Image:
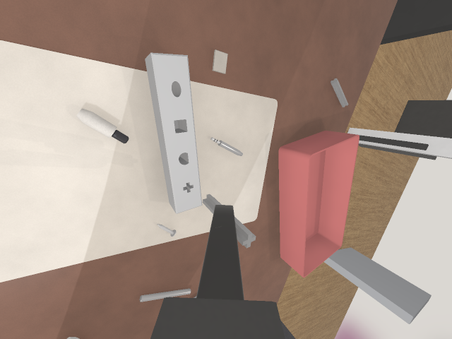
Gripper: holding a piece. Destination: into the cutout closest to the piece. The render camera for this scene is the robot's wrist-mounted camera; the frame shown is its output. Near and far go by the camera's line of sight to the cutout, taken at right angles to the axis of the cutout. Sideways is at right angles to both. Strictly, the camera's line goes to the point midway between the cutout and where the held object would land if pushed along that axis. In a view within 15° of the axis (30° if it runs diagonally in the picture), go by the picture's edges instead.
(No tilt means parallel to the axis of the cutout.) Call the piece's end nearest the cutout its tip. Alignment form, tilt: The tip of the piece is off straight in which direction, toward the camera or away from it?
The tip is off straight by 3° toward the camera.

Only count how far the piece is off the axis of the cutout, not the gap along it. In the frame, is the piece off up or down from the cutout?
up
